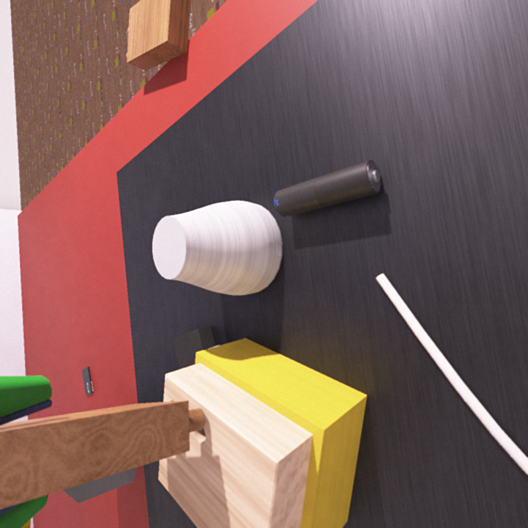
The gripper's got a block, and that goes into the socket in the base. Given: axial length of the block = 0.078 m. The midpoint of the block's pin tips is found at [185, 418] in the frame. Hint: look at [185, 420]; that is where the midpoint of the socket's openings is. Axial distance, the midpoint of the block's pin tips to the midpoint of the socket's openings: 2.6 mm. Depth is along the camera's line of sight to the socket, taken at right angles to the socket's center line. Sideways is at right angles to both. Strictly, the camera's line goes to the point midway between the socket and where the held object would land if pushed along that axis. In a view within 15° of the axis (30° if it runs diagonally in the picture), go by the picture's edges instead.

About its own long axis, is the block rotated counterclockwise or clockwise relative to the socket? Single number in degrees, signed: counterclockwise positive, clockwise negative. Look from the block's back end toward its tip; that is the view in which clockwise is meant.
27
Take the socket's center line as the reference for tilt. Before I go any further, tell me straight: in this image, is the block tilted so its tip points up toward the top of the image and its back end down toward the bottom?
No
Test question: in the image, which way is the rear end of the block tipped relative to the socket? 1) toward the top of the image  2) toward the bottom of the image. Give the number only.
1
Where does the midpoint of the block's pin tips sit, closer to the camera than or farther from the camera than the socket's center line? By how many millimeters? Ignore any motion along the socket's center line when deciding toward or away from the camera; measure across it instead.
closer, 5.2 mm
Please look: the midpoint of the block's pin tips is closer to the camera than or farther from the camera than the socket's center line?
closer
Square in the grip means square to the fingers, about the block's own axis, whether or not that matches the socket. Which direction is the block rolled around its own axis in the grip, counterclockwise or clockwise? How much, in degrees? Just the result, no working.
counterclockwise, 25°
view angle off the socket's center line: 61°
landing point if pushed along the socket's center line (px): [191, 416]
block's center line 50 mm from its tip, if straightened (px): [47, 483]
